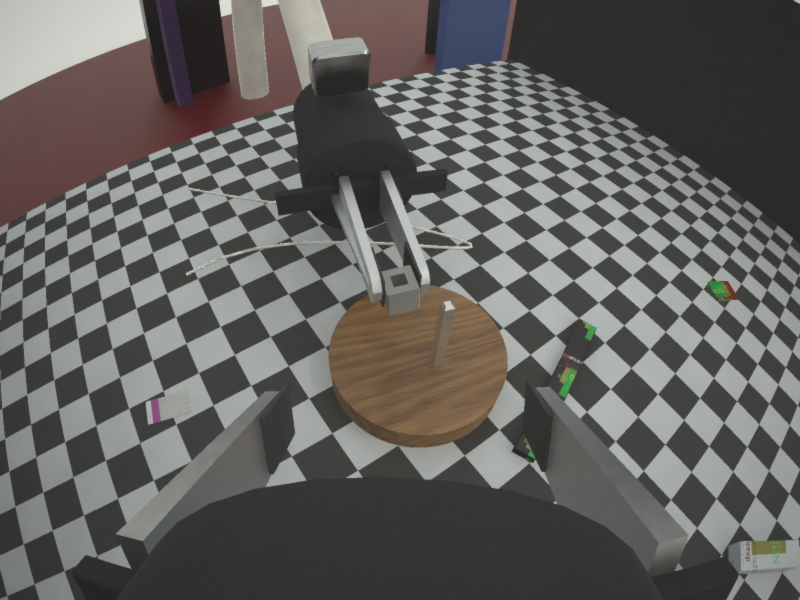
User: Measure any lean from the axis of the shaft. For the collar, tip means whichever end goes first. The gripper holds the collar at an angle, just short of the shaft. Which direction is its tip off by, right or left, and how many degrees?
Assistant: Right, 4 degrees
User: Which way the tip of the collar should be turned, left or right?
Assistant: It should be turned to the left.
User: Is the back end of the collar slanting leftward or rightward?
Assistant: It slants leftward.
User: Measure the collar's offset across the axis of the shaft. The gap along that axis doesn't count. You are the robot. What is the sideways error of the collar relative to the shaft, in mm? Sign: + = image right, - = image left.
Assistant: -25 mm
